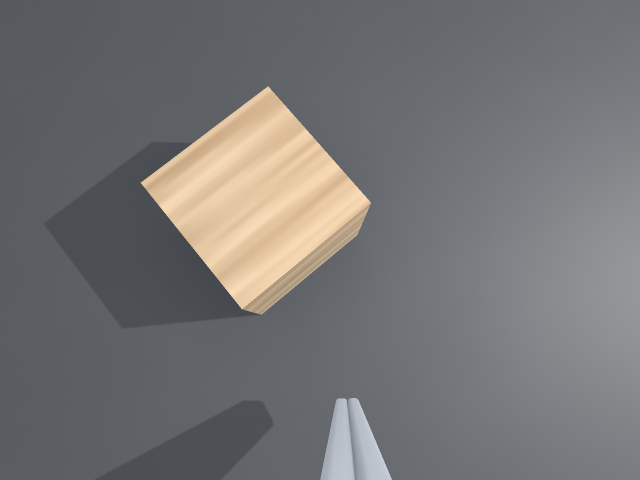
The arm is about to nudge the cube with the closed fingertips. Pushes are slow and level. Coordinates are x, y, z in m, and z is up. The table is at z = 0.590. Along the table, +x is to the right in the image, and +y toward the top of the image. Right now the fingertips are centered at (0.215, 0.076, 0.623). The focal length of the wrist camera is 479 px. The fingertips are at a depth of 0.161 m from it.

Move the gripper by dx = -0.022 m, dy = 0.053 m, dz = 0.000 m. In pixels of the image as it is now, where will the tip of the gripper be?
(283, 254)

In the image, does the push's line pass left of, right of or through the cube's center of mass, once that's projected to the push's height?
Through it

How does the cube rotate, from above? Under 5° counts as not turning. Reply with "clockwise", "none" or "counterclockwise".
none

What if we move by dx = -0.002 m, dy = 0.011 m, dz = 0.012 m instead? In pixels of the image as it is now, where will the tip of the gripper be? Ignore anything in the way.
(342, 381)
